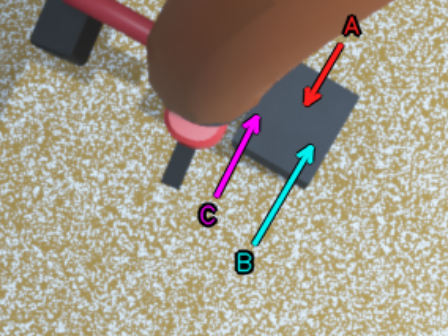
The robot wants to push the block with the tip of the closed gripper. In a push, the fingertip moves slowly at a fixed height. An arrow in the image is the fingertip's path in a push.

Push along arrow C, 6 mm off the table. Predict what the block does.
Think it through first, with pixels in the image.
The push goes from (216, 195) to (256, 117).
In the image, it goes mostly up.
The center of mass is at (294, 123).
The push's line passes left of the center of mass.
Pushing up, left of the center of mass, turns it clockwise.
Answer: It slides, and turns clockwise by about 30° (seen from above).
